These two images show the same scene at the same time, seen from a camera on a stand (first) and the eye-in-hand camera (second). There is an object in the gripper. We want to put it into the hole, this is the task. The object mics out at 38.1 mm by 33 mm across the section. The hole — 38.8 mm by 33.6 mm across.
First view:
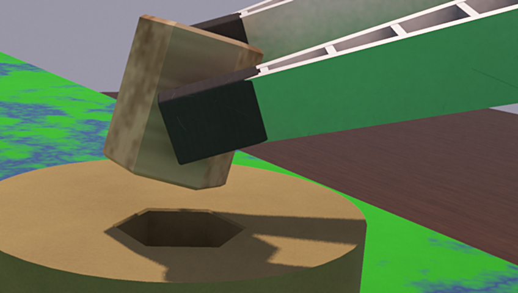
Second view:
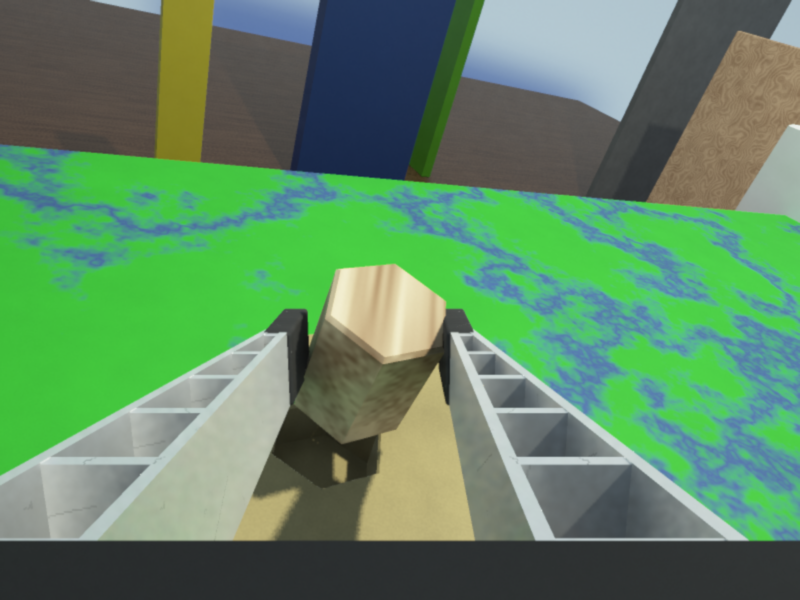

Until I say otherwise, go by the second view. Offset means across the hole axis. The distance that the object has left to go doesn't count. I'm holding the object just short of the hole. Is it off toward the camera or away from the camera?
It's off away from the camera.

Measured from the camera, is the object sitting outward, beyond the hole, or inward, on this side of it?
Outward

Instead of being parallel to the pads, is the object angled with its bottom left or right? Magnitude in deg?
Left, 19°

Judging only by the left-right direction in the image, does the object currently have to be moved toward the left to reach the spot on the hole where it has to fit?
Yes

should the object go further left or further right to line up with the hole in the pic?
further left

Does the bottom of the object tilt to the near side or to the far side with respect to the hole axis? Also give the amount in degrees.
Far side, 13°

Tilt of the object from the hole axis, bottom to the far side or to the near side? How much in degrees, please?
Far side, 13°

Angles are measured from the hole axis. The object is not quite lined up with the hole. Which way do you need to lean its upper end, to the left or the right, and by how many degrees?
To the left, 5°

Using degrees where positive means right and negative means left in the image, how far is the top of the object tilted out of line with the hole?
5°
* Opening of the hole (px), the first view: (180, 226)
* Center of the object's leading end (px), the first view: (163, 172)
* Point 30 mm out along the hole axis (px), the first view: (185, 129)
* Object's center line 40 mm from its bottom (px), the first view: (200, 43)
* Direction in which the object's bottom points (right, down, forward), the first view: [-0.28, 0.95, 0.10]
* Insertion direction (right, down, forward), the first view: [-0.07, 0.98, 0.21]
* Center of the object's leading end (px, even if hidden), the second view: (349, 394)
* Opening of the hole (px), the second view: (328, 439)
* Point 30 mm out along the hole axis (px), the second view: (348, 370)
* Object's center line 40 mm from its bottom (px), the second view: (386, 315)
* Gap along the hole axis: 16.0 mm
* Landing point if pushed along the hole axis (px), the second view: (338, 428)
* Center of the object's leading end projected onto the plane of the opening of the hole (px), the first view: (161, 222)

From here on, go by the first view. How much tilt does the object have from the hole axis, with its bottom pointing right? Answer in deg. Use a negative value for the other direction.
-13

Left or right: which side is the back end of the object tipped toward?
Right
